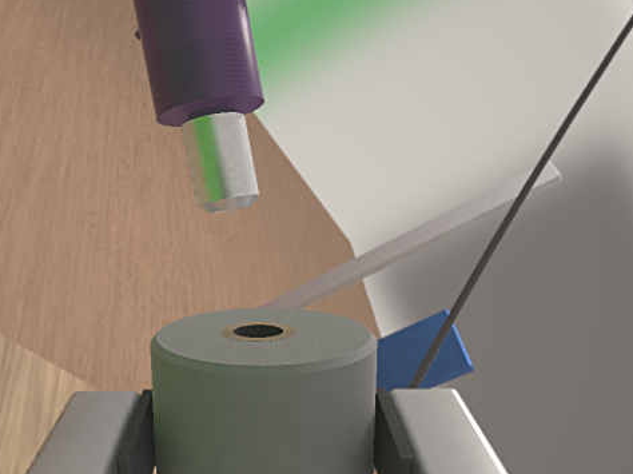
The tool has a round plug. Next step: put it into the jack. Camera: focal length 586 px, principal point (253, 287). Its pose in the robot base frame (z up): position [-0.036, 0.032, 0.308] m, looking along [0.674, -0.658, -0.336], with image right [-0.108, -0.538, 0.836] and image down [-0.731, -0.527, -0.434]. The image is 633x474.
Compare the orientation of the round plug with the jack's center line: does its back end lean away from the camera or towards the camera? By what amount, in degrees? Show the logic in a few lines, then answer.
If it were straight, the round plug would be seen about 86° from end-on
It's seen about 93° from end-on
Its back end leans 93 - 86 = 7° away from the camera, so its tip points towards the camera
Answer: Away, 7°

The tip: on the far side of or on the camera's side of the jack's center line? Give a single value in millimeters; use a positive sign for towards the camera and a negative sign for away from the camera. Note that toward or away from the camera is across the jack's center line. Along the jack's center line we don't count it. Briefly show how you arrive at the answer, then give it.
Tip at (229, 210), jack at (258, 331)
Gap along the axis ≈ 23.9 mm
Pushed straight in, it lands at (232, 370)
Its miss has a component of 38.1 px towards the camera
Scale that way ≈ 1.74 px/mm
Offset = 38.1 / 1.74 = 21.9 mm
Answer: 21.9

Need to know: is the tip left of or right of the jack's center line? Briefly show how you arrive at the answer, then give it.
Tip at (229, 210), jack at (258, 331)
Gap along the axis ≈ 23.9 mm
Pushed straight in, it lands at (232, 370)
Its miss has a component of 25.7 px left
Scale that way ≈ 5.92 px/mm
Offset = 25.7 / 5.92 = 4.3 mm
Answer: Left

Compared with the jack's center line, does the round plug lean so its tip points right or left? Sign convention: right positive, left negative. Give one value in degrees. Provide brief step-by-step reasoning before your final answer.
Tip at (229, 210)
20 mm back along its center line: (202, 69)
If it were straight, that would be at (226, 62)
The difference has a component of 24.9 px left
At about 7.24 px/mm, that's 24.9 / 7.24 = 3.4 mm
Its back end leans asin(3.4 / 20) = 10° that way, so its tip points right
Answer: 10

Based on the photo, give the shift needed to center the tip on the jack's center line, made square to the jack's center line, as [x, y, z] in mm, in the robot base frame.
[17.2, -14.1, -2.0]

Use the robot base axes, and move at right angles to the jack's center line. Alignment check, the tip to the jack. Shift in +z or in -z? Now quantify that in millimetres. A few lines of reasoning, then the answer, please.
Move right ≈ 4.3 mm, along [-0.09, -0.54, 0.84]
Move away from the camera ≈ 21.9 mm, along [0.80, -0.54, -0.26]
z: 4.3 × 0.84 + 21.9 × -0.26 = -2.1 mm
Answer: -z, 2.1 mm

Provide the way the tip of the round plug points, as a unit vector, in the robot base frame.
[-0.68, -0.67, -0.30]

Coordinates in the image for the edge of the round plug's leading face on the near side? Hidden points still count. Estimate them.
(228, 209)

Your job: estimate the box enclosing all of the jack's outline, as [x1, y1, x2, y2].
[233, 324, 283, 338]

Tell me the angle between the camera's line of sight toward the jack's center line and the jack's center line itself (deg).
75°

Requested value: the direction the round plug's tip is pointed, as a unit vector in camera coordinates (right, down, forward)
[0.19, 0.98, 0.08]

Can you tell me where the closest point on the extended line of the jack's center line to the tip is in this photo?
(256, 202)
